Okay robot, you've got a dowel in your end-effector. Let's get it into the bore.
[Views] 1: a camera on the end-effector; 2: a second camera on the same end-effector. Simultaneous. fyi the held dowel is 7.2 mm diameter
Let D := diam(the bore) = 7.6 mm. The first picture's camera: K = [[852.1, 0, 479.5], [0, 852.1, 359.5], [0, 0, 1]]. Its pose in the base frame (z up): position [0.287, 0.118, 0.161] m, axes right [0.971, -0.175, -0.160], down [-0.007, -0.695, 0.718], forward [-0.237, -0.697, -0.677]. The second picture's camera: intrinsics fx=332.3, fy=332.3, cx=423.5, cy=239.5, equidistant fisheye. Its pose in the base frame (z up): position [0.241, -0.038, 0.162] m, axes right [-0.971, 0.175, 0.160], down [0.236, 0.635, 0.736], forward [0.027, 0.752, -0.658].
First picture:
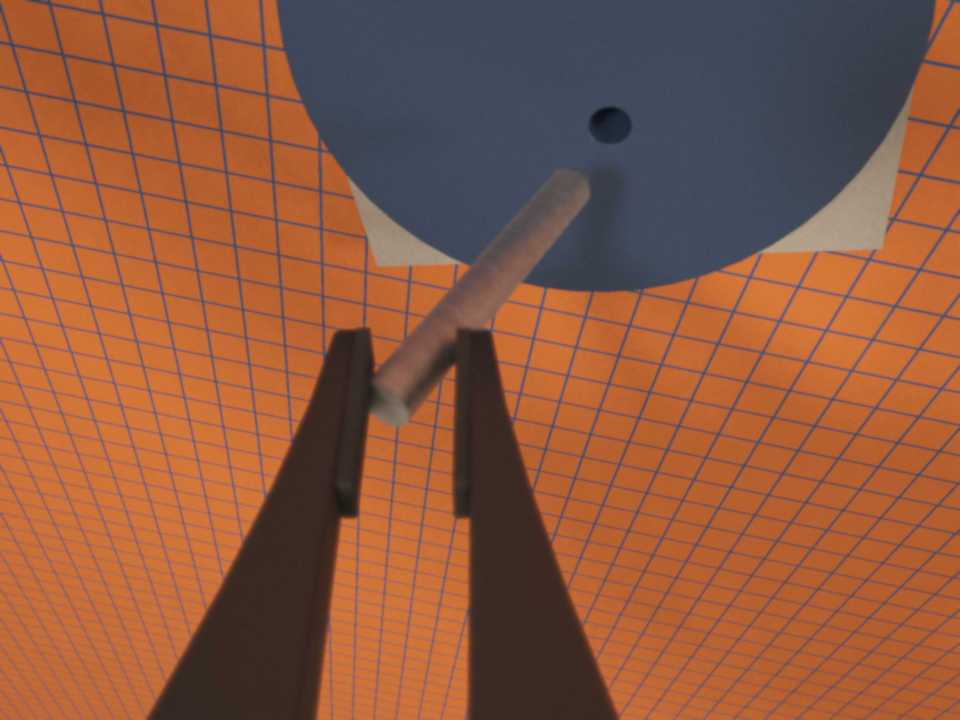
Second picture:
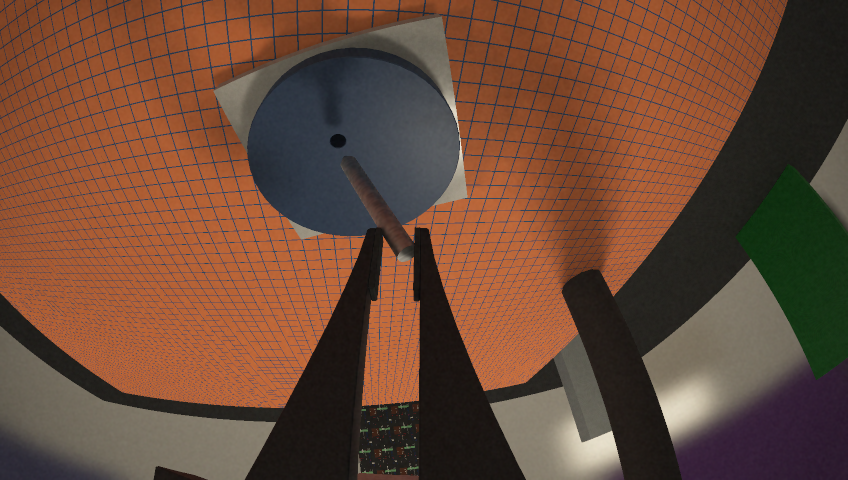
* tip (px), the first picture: (580, 175)
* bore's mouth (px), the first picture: (609, 126)
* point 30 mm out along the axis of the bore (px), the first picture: (598, 230)
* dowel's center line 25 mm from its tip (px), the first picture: (511, 256)
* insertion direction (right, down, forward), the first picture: [0.16, -0.72, 0.68]
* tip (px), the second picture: (345, 158)
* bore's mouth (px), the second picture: (338, 141)
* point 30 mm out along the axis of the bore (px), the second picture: (335, 179)
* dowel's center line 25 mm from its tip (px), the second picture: (366, 191)
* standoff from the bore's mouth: 16 mm
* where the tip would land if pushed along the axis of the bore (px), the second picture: (346, 140)
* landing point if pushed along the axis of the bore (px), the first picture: (587, 125)
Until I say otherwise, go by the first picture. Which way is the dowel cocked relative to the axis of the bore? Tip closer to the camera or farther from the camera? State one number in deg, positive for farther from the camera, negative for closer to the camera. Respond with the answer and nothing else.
1.5
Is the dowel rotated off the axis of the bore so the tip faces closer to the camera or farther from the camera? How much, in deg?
1.5 degrees farther
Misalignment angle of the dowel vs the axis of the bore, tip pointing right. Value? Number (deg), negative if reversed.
19.9
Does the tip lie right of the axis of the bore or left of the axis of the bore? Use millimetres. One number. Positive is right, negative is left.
-4
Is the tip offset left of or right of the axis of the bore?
left
